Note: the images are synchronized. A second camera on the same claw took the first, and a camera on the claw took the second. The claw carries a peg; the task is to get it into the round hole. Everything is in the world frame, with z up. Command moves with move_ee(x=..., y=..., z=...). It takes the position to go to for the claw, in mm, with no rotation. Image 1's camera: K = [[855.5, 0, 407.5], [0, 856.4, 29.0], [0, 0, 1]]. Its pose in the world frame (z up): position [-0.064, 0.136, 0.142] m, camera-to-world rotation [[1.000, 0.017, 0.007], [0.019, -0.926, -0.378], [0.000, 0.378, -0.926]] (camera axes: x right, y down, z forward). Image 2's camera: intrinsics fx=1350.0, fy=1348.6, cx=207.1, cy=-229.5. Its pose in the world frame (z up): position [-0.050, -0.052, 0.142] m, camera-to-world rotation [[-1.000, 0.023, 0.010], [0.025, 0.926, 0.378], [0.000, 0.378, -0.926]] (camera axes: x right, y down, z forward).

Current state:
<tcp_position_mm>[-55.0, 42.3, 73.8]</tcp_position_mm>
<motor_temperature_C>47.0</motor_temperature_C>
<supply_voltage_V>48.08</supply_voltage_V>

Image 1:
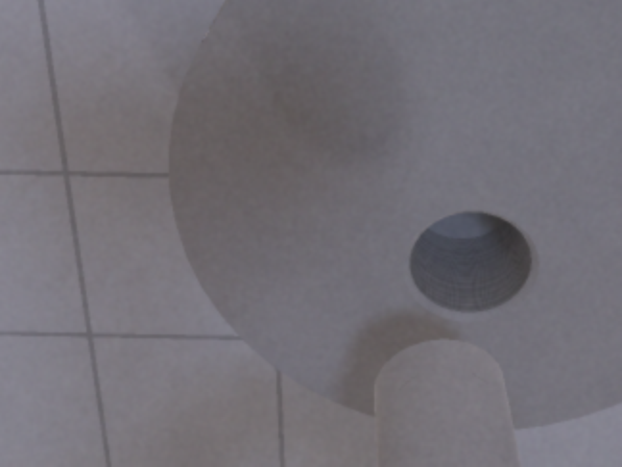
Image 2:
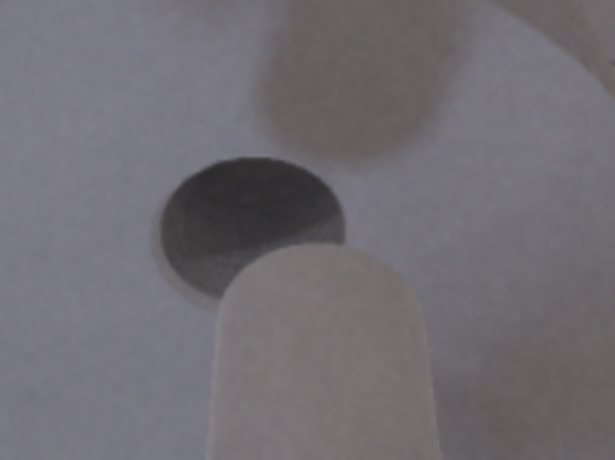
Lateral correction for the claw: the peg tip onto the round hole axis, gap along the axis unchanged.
move_ee(x=-49.3, y=48.8, z=73.8)

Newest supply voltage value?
48.08 V
